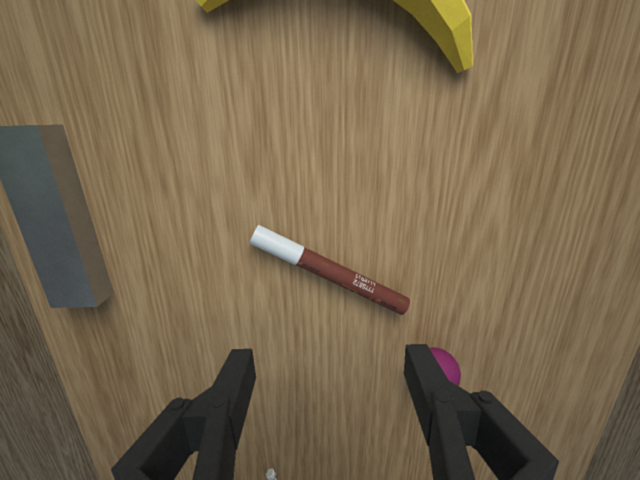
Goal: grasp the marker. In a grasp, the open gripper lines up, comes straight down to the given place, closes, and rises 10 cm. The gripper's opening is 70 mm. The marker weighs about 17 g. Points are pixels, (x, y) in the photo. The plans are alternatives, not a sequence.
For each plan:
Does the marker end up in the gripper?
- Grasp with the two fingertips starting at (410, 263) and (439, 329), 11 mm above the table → No.
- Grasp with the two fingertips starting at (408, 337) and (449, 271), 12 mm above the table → No.
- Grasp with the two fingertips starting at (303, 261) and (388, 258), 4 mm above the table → No.
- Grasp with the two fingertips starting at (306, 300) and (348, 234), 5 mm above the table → Yes.
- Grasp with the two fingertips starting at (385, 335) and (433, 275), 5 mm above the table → Yes.
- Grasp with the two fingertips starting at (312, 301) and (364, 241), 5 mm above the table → Yes.
